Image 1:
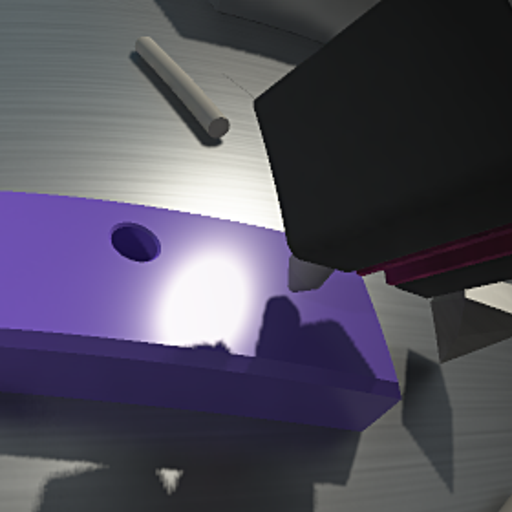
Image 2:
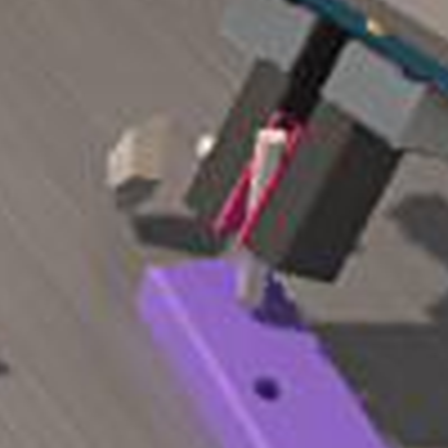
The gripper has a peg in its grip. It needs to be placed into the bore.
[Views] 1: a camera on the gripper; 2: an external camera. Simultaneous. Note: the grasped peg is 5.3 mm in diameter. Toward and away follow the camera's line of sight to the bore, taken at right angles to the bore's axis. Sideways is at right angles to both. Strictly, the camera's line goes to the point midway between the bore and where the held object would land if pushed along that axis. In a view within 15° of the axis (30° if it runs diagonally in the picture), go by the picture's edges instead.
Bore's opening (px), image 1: (135, 241)
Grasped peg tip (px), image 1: (291, 288)
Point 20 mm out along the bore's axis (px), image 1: (174, 105)
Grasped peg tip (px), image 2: (248, 308)
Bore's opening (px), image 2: (270, 388)
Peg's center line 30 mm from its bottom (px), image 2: (266, 175)
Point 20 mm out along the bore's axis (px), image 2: (298, 310)
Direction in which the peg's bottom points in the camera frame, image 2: [0.02, 0.80, 0.60]
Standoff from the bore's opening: 1 mm
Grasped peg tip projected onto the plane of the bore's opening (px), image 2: (246, 313)
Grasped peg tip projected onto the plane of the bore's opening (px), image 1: (287, 294)

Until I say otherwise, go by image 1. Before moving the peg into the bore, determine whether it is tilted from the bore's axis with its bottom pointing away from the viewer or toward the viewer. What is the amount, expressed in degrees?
Toward, 9 degrees

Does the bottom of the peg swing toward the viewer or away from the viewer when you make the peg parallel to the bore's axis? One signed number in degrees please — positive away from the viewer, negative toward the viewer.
+9

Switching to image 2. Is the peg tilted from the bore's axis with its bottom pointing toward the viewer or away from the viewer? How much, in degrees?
Toward, 6 degrees

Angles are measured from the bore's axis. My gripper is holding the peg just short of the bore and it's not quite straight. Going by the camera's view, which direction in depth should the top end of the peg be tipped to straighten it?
Toward the camera
